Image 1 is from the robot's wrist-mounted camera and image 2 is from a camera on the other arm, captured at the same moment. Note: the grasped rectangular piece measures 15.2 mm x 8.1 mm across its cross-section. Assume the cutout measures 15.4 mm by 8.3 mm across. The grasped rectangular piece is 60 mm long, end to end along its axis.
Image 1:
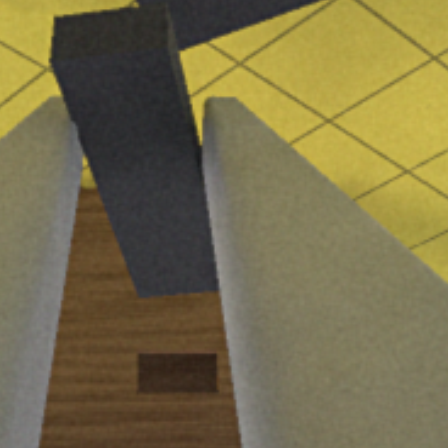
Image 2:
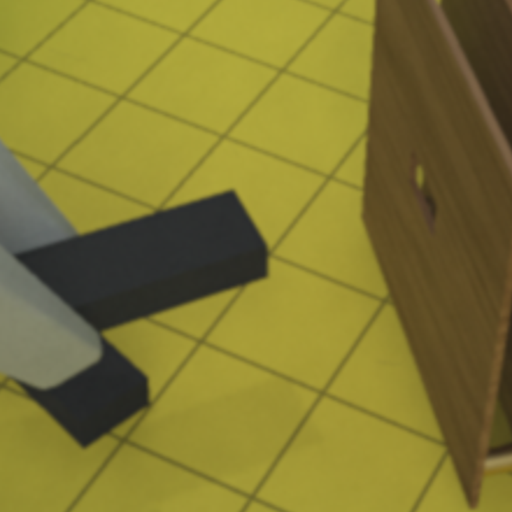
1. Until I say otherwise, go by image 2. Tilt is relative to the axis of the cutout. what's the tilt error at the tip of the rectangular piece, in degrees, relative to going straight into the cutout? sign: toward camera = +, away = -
-7°
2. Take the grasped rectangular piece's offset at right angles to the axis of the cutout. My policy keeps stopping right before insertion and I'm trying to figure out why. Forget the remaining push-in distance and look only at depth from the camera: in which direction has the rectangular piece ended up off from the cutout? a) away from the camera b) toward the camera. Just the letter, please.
a
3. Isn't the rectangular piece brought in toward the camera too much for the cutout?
No
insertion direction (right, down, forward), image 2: [0.95, -0.14, 0.28]
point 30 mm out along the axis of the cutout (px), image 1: (183, 292)
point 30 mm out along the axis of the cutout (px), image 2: (257, 218)
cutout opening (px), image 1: (177, 371)
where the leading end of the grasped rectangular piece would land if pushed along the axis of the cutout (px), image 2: (421, 205)
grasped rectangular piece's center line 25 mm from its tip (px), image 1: (157, 188)
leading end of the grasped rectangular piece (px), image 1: (182, 272)
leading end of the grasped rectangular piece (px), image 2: (250, 232)
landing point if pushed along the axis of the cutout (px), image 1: (177, 354)
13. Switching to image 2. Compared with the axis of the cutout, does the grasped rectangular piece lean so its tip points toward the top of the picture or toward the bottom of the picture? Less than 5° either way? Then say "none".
up
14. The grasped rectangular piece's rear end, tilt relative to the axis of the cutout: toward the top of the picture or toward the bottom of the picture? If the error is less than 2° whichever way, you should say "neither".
down
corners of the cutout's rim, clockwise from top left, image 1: (137, 349), (217, 349), (219, 393), (136, 393)
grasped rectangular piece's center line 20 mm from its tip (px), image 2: (141, 267)
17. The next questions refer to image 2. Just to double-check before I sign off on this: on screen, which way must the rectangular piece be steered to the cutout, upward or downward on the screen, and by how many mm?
Upward, 2 mm
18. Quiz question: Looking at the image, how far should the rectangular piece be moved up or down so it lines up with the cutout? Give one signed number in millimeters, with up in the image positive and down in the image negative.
+2 mm
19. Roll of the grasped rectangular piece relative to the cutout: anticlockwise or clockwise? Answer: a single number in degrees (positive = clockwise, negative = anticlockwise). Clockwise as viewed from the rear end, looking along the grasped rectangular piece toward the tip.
0
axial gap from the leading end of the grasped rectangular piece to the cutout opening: 31 mm
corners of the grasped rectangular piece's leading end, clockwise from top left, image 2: (233, 188), (268, 245), (268, 277), (234, 220)
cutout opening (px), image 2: (422, 193)
